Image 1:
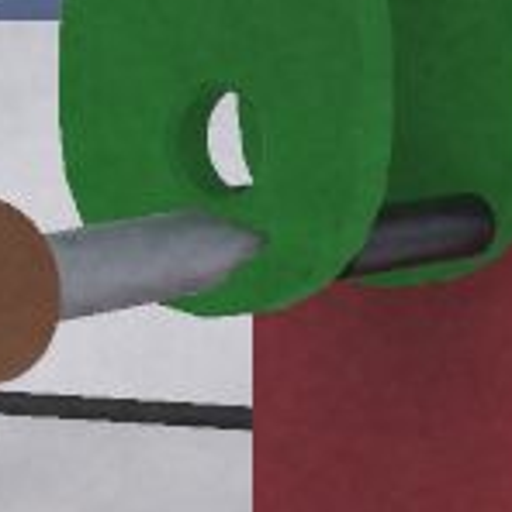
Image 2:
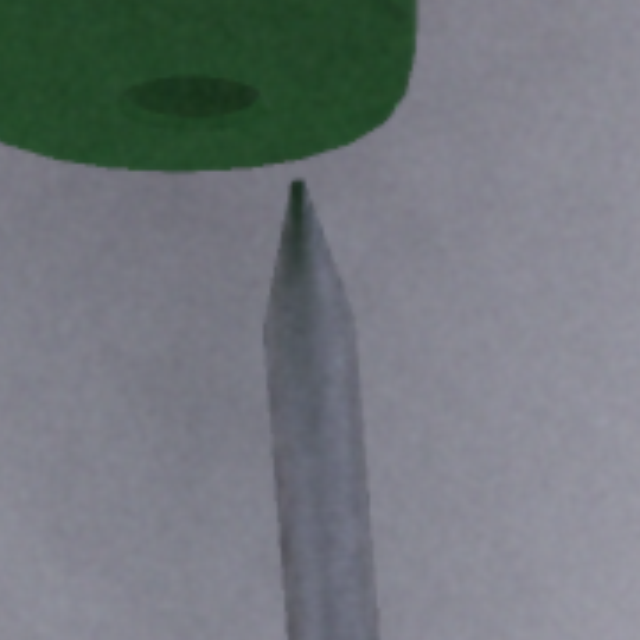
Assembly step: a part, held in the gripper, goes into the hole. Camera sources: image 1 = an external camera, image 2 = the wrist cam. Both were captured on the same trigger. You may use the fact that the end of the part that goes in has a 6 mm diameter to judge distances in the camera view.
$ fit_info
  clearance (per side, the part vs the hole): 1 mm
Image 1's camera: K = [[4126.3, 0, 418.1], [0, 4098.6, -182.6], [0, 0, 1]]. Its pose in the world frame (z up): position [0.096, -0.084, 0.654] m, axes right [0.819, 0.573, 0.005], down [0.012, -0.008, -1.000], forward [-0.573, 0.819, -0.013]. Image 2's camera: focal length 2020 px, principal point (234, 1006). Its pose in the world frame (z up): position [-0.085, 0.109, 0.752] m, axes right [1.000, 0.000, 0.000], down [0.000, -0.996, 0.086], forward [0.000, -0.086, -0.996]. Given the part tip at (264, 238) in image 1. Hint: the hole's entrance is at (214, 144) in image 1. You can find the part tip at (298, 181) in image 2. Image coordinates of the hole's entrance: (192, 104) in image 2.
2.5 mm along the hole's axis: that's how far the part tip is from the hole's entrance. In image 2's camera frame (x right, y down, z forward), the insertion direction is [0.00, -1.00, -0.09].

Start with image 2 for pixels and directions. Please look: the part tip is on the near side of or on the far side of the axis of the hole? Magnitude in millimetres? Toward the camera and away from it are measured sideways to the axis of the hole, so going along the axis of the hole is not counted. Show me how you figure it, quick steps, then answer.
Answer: Image 2: tip at (298, 181), hole at (192, 104)
Image 1: tip at (264, 238), hole at (214, 144)
Let g be the gap along the axis, d the offset away from image 2's camera, and s the offset to the right in image 2
s ≈ 6.5 mm
In image 2 it looks 4.4 mm out along the axis: 0.94 g + 0.33 d - 0.01 s = 4.4
In image 1 it looks 7.1 mm across the axis (down is positive): 0.99 d + 0.14 s = 7.1
Solving: g = 2.6 mm, d = 6.3 mm
=> Far side, 6.3 mm
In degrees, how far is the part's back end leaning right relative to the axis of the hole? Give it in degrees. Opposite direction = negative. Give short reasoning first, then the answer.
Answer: Tip at (298, 181)
20 mm back along its center line: (323, 501)
If it were straight, that would be at (297, 502)
The difference has a component of 25.9 px right
At about 15.58 px/mm, that's 25.9 / 15.58 = 1.7 mm
Its back end leans asin(1.7 / 20) = 5° that way, so its tip points left
=> 5
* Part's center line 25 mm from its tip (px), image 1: (62, 275)
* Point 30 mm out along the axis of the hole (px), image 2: (193, 610)
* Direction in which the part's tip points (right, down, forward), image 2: [-0.08, -0.99, -0.09]
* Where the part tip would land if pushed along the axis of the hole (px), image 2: (298, 139)
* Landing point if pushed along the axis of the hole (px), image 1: (286, 234)
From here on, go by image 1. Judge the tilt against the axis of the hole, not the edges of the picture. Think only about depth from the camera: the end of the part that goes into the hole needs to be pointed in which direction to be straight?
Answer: Toward the camera
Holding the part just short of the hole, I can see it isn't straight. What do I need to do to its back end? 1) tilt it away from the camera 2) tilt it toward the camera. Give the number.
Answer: 1
